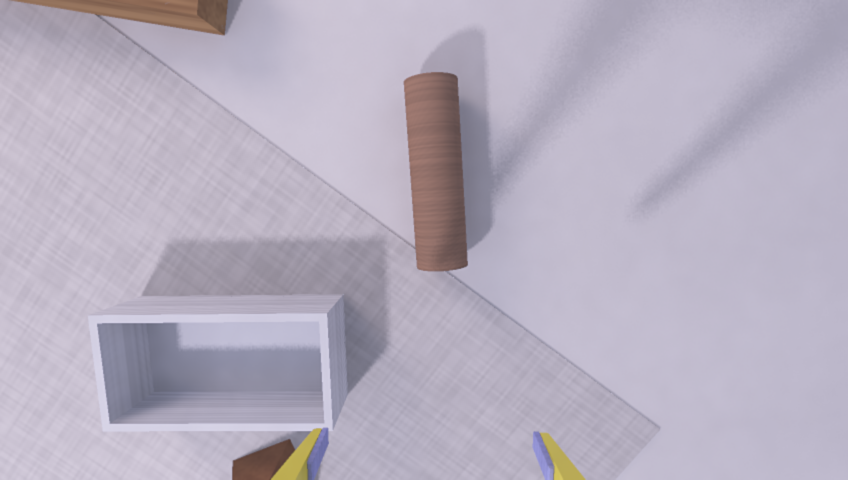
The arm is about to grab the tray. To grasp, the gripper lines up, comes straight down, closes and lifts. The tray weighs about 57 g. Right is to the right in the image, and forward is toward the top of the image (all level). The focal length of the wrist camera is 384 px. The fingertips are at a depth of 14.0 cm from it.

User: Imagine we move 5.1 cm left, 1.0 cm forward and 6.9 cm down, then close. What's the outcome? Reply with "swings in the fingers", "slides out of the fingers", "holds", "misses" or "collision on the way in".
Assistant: holds

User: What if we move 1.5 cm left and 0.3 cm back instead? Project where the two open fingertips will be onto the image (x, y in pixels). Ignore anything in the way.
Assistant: (287, 442) and (490, 446)
